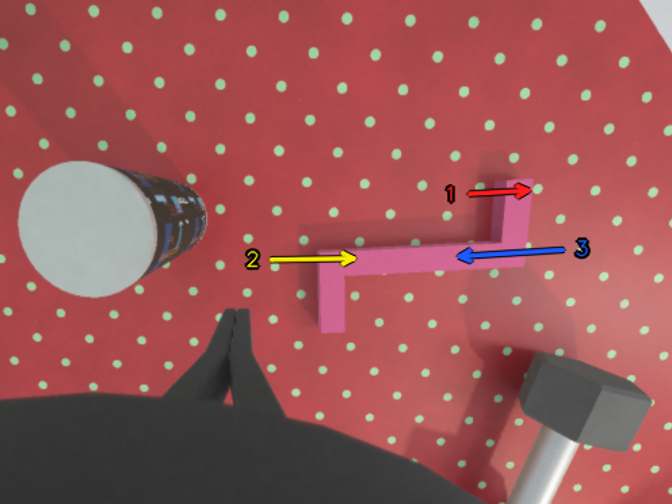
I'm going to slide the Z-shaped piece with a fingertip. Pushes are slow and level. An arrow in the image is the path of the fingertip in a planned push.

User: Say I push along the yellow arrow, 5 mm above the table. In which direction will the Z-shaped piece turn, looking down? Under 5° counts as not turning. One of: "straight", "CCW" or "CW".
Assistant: straight
